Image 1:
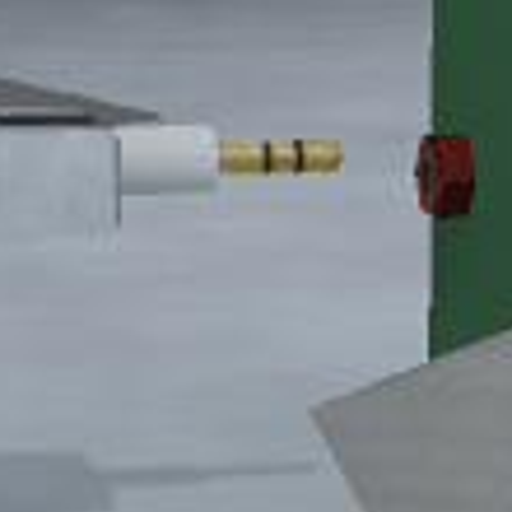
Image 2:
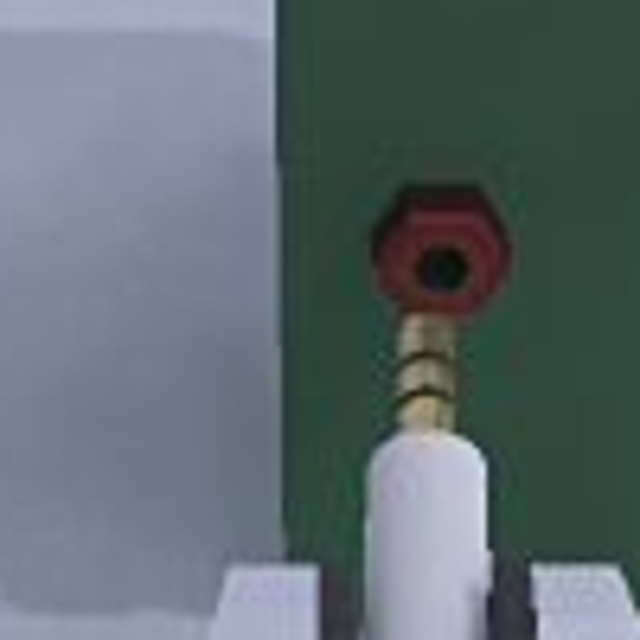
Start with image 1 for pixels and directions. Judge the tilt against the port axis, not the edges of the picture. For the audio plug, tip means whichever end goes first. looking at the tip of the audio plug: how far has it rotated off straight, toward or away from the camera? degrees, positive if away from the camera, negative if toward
-2°
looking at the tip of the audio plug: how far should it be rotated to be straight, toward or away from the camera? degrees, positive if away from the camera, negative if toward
+2°
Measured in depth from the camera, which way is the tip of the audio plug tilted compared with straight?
Toward the camera
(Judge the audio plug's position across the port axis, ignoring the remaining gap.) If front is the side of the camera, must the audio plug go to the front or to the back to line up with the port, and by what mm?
To the front, 1.0 mm.
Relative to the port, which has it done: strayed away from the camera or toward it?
away
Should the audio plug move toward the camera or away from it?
toward
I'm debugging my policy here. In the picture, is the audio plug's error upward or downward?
Upward
